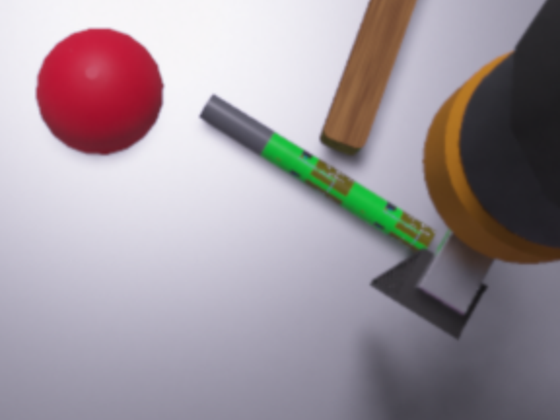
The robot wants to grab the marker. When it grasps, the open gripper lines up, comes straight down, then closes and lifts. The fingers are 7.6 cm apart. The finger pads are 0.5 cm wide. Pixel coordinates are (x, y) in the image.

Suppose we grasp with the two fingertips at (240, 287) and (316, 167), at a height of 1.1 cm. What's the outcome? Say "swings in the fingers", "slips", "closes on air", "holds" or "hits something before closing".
hits something before closing
